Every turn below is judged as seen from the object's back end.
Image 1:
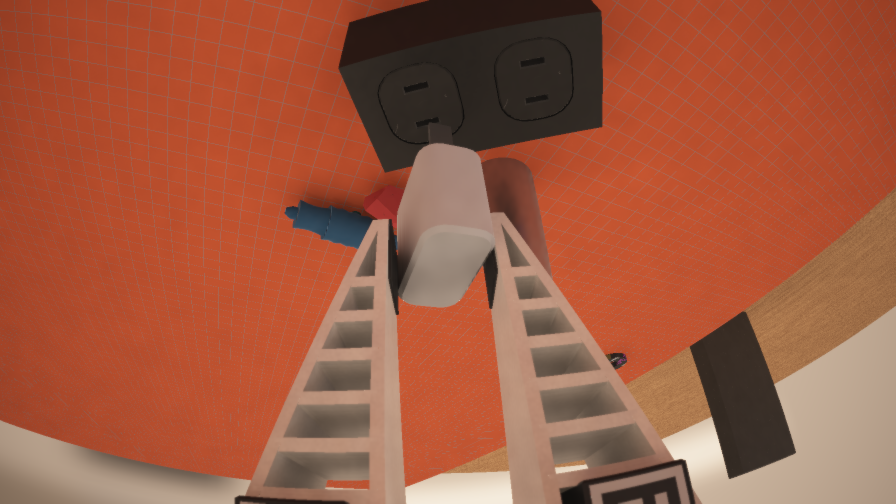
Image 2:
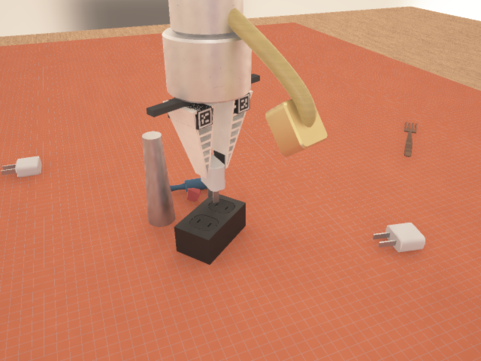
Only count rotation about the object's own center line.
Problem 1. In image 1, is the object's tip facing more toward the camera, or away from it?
away

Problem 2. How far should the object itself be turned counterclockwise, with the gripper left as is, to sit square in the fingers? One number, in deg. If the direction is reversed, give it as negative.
+18
